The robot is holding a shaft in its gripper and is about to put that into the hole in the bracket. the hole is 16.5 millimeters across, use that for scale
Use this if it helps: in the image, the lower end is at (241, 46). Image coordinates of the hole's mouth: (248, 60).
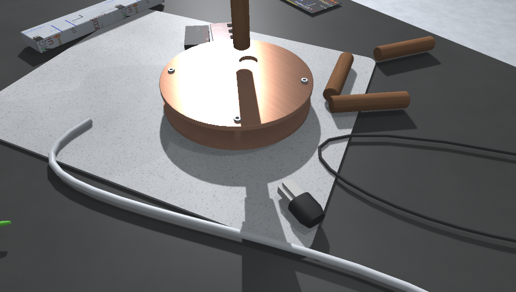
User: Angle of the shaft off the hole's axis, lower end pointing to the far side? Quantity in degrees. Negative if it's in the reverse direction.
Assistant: 3.4
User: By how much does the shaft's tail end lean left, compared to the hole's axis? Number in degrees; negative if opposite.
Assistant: 1.7
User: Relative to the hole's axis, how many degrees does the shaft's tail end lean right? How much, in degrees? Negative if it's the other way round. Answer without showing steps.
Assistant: -1.7
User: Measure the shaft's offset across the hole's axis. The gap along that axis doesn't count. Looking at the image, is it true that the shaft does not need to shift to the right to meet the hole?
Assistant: No
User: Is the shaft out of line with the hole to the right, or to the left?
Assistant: left
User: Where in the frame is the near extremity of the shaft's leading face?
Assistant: (241, 50)
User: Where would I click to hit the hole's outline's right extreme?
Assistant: (257, 60)
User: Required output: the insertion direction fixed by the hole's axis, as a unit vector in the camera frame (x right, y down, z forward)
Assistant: [-0.02, 0.71, 0.70]
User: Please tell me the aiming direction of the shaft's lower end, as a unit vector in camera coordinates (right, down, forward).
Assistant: [0.01, 0.67, 0.74]
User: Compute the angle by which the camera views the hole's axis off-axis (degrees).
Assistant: 58.7 degrees
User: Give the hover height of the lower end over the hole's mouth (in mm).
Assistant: 13 mm
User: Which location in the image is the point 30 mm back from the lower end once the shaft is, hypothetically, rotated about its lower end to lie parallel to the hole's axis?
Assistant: (241, 12)
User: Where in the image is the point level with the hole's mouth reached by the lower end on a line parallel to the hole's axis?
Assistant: (241, 59)
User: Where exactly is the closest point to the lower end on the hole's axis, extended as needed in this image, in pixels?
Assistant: (248, 47)
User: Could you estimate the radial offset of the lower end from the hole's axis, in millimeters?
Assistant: 6 mm
